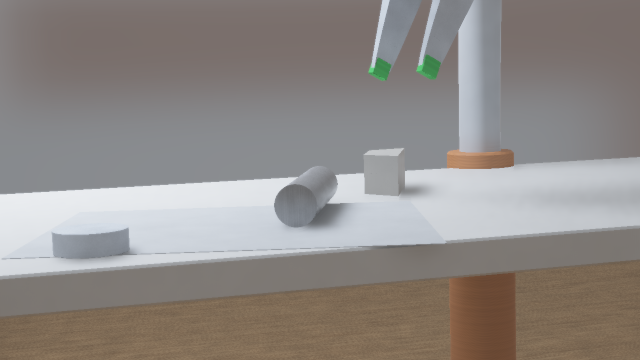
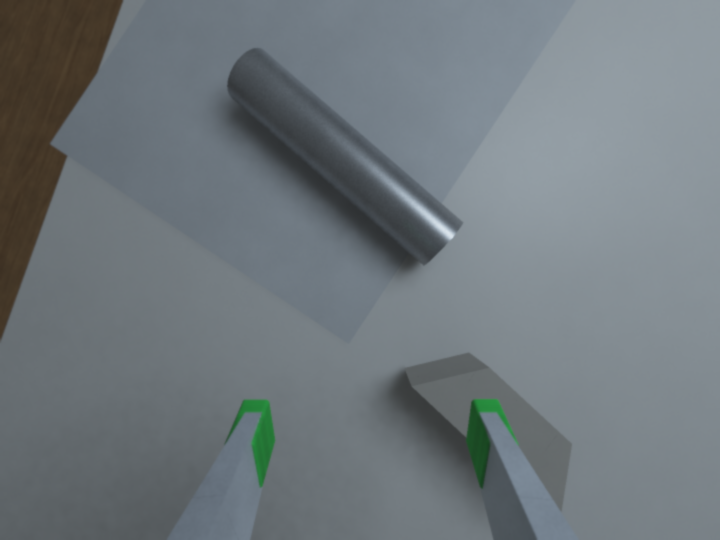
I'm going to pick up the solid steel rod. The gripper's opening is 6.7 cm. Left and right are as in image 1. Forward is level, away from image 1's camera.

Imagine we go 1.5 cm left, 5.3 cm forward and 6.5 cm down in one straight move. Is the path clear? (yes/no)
yes
